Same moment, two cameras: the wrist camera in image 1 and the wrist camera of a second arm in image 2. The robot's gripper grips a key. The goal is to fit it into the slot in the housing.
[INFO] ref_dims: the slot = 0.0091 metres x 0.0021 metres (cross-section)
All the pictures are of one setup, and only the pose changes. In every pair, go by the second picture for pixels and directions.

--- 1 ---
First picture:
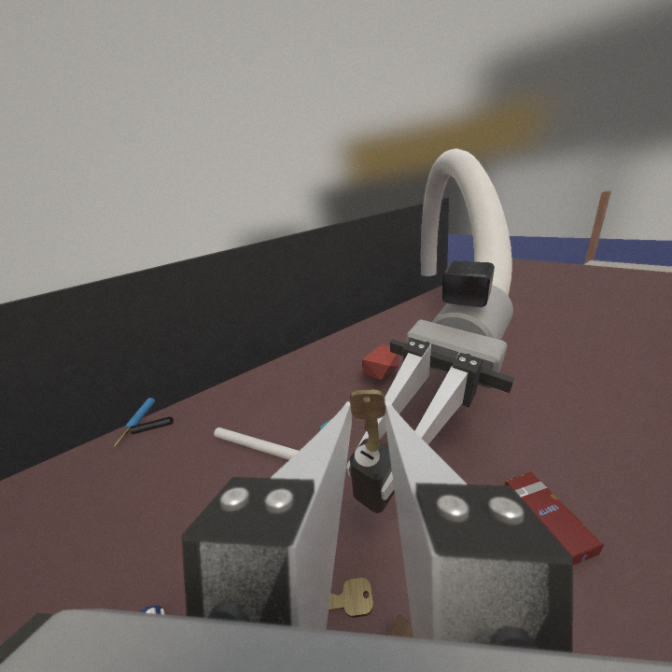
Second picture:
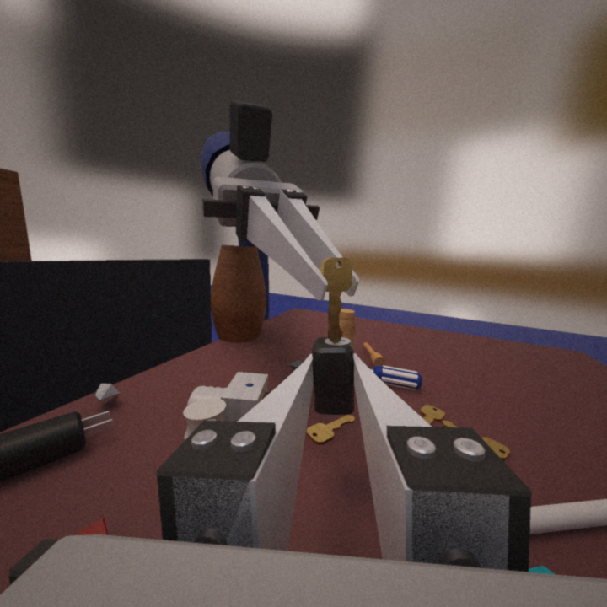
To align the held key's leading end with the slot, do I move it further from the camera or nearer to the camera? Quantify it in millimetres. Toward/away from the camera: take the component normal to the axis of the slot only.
5 mm further
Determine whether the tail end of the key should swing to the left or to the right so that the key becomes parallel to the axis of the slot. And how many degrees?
3° left
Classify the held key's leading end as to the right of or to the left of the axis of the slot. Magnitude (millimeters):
1 mm left
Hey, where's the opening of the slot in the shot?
(337, 341)
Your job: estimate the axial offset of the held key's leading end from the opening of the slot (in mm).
0

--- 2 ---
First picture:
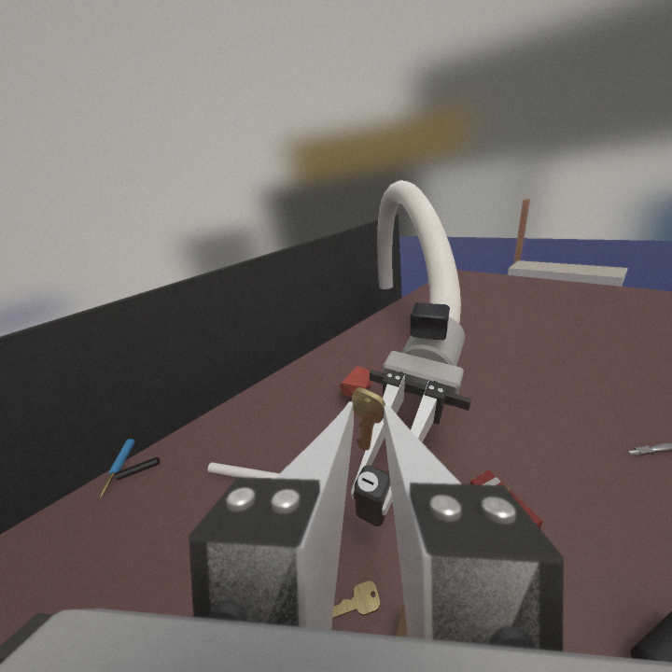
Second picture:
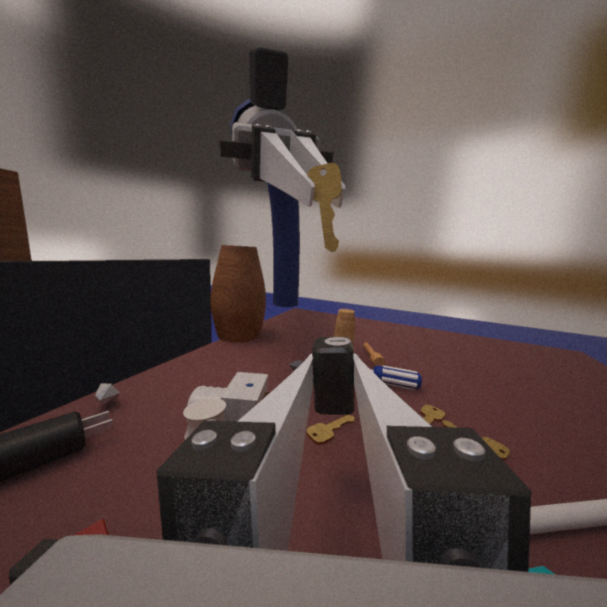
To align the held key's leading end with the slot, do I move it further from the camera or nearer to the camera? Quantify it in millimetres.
9 mm nearer
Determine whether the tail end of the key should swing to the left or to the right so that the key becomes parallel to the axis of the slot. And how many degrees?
6° right
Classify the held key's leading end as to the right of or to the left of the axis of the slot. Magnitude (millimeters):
1 mm left
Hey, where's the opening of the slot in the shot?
(337, 341)
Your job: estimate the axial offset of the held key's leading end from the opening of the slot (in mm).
51

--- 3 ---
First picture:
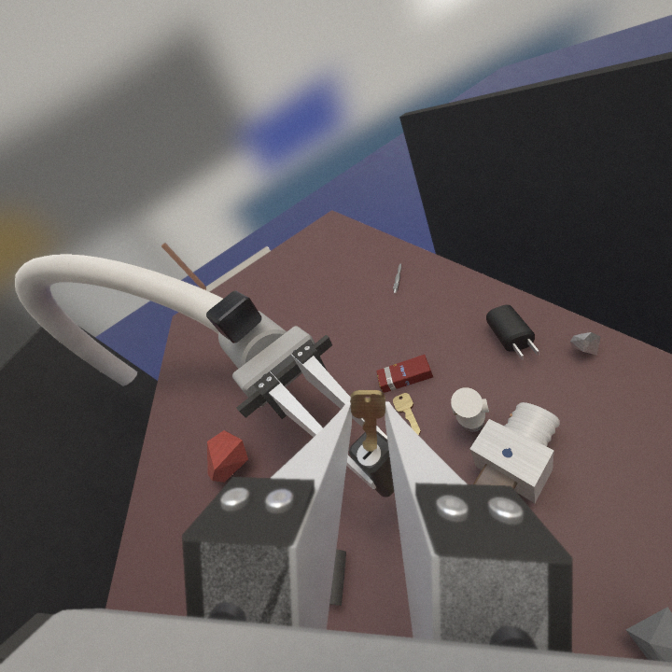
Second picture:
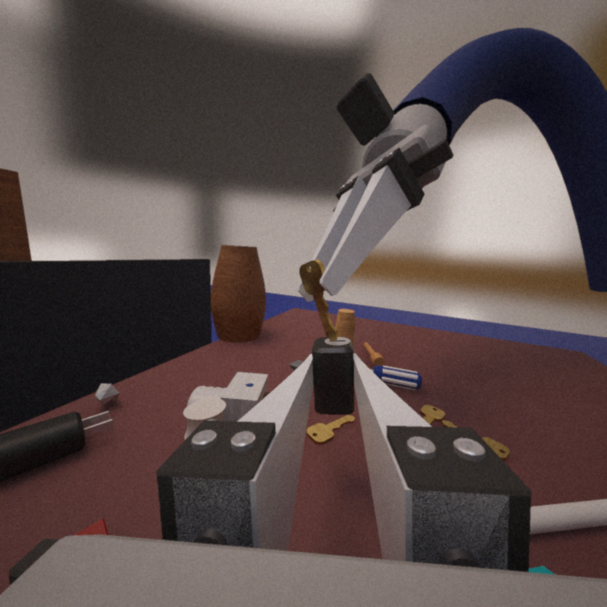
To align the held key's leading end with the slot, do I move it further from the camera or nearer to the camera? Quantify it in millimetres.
1 mm further
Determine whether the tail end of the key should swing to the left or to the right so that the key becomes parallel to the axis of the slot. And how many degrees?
16° right
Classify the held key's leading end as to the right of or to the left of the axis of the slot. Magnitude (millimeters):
2 mm left
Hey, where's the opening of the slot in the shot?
(337, 341)
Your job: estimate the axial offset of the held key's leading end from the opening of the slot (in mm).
1

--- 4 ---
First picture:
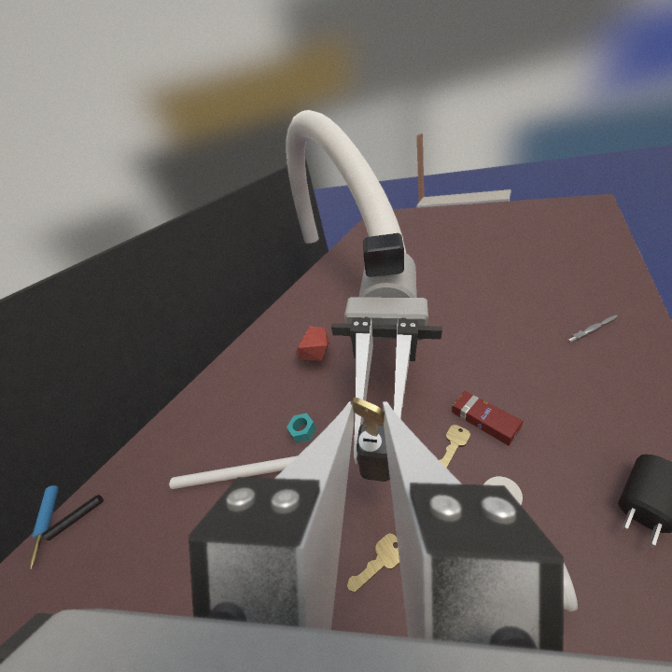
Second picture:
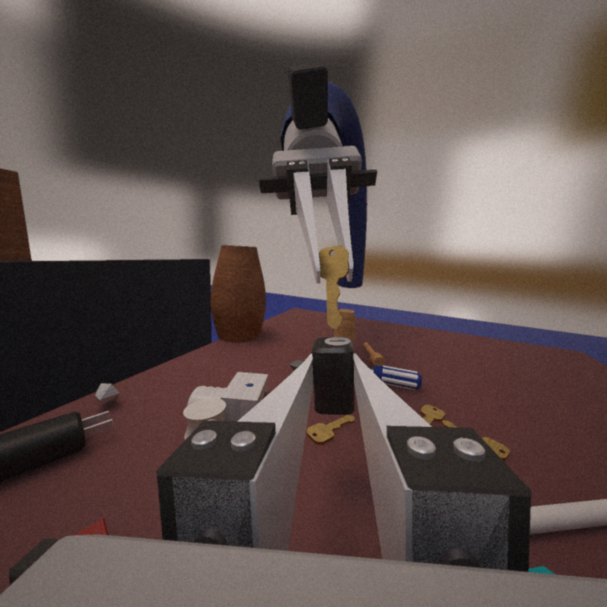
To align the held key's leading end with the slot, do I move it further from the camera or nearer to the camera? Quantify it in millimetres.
1 mm further
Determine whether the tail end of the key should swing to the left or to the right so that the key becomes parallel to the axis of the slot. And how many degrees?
0°
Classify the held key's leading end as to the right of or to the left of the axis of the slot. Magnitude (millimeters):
1 mm left
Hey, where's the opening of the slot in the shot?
(337, 341)
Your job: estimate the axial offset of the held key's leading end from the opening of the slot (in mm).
8
